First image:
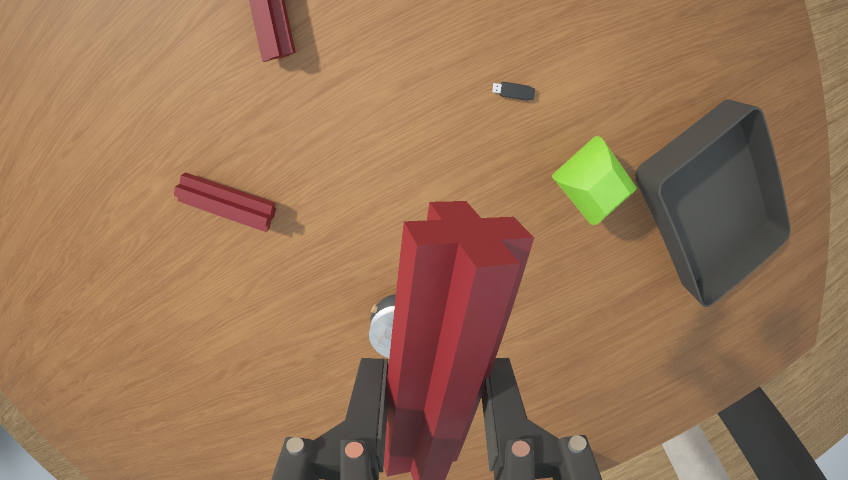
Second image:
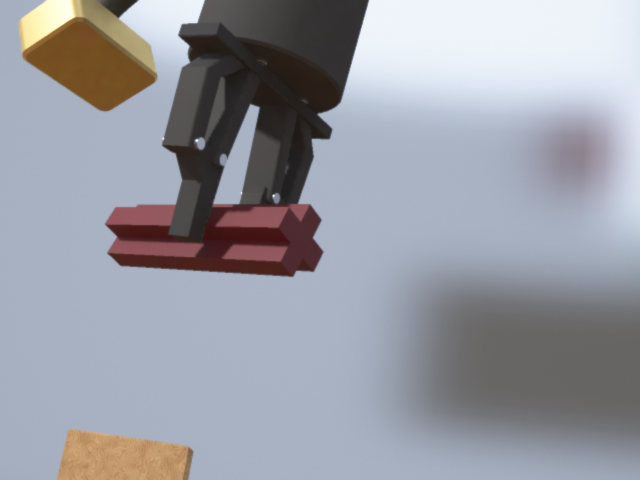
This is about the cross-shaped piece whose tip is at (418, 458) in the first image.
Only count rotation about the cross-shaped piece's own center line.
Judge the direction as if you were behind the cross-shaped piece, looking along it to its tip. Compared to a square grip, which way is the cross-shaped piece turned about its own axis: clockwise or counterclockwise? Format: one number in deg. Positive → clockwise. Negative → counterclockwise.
-18
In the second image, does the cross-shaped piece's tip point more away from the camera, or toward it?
toward
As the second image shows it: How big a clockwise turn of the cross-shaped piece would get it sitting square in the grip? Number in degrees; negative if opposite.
-18
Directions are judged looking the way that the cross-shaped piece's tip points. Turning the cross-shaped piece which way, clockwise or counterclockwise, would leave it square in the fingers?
clockwise
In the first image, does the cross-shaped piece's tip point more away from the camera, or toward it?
away
